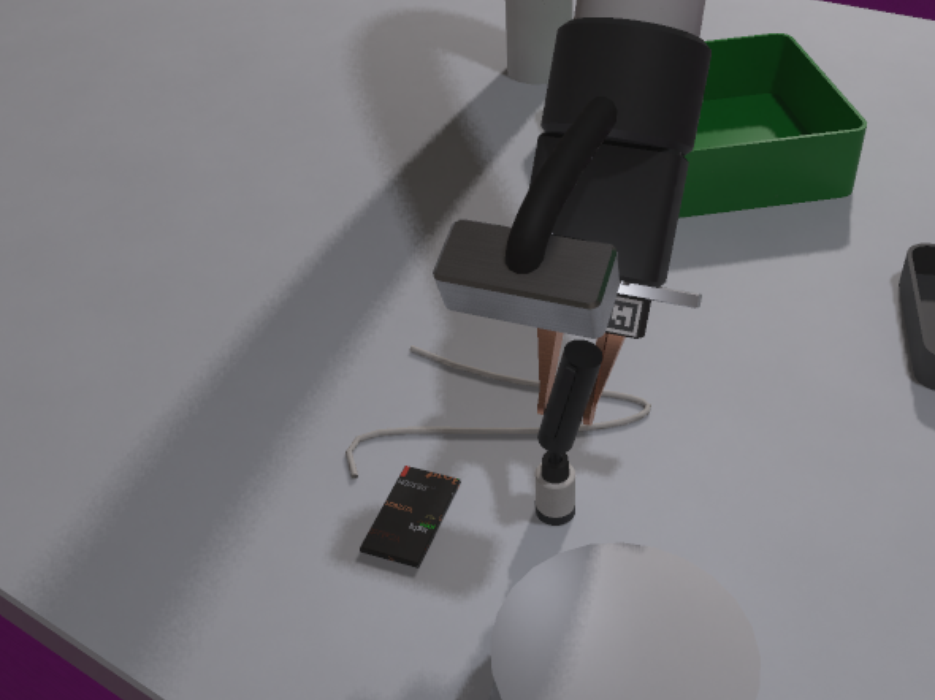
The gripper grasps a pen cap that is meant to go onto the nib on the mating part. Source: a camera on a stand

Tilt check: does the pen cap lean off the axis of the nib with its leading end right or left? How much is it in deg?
left, 12 degrees
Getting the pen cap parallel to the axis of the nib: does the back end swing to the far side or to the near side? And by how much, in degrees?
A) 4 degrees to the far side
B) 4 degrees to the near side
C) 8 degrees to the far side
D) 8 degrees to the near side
A
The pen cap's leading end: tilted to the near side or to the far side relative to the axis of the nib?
far side
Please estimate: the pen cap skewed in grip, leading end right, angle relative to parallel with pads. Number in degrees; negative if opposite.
-12
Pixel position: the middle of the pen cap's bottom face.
[555, 439]
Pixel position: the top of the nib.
[555, 449]
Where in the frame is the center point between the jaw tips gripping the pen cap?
[564, 419]
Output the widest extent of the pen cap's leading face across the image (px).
37 px
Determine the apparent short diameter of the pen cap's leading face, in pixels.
27 px
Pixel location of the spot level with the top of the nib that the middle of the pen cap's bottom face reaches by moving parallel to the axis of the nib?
[555, 449]
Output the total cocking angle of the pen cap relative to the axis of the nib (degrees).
12 degrees
